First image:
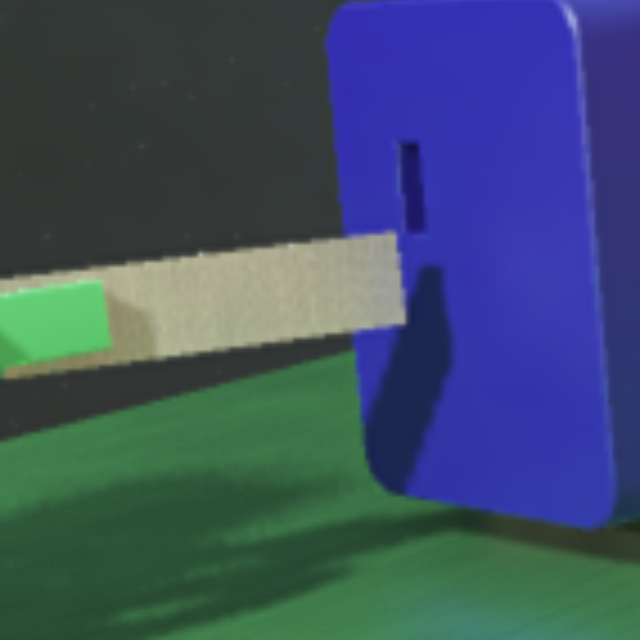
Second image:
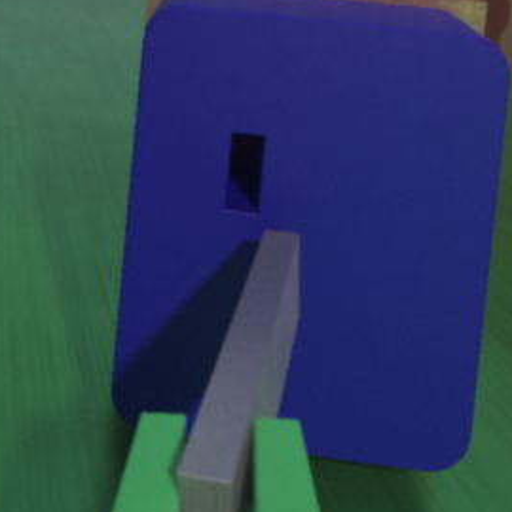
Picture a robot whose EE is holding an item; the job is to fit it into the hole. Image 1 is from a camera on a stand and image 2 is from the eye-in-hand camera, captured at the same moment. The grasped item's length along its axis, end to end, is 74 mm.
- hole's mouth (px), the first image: [411, 188]
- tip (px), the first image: [394, 278]
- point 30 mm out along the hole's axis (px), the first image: [271, 208]
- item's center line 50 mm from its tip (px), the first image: [127, 313]
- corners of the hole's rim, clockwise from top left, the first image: [396, 142], [418, 143], [426, 234], [404, 233]
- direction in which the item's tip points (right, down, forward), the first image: [0.87, -0.12, 0.48]
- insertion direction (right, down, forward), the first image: [0.77, -0.14, 0.62]
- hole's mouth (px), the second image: [244, 173]
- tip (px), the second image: [282, 272]
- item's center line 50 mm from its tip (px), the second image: [238, 425]
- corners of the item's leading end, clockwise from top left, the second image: [265, 229], [298, 232], [298, 315], [265, 311]
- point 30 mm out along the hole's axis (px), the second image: [245, 234]
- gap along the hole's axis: 11.4 mm
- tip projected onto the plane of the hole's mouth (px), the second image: [279, 246]
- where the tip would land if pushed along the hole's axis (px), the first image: [445, 269]

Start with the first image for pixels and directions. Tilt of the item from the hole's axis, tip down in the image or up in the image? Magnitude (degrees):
down, 2°

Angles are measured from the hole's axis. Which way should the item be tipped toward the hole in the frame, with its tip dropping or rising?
rising

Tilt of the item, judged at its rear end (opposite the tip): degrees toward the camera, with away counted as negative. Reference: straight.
-10°

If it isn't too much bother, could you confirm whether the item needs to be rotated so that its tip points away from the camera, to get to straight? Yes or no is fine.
Yes

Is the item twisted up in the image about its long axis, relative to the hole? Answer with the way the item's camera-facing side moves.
yes

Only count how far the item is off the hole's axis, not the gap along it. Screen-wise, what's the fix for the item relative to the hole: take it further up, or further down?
Take it further up on the screen.

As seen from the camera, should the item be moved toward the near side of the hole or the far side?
far
